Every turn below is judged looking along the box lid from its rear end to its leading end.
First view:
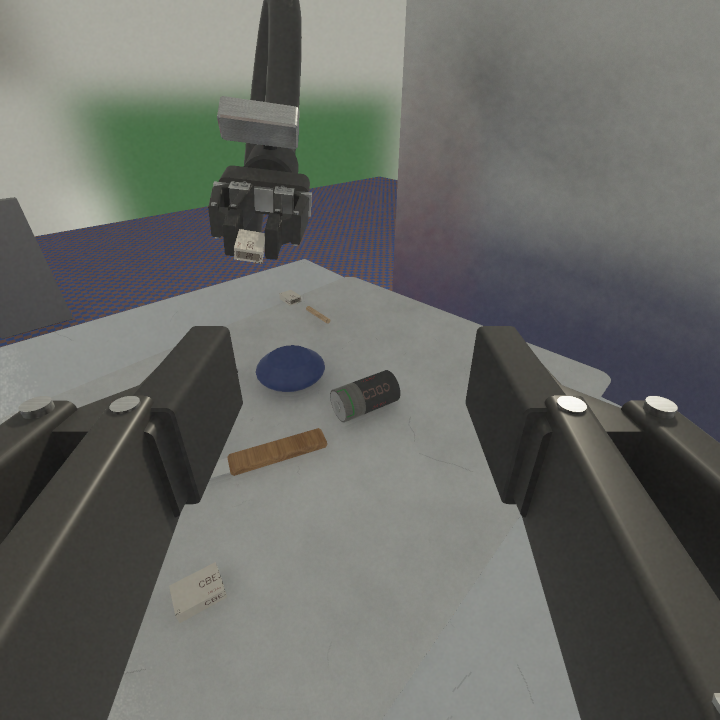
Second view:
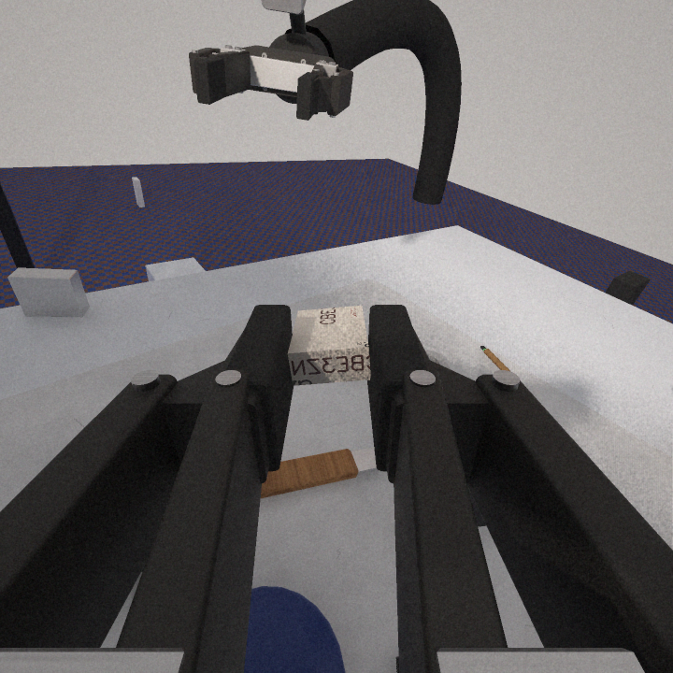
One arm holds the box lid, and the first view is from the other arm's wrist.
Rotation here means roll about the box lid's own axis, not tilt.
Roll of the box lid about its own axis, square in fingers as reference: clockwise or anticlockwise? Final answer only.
Anticlockwise
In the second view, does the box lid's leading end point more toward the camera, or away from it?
Away
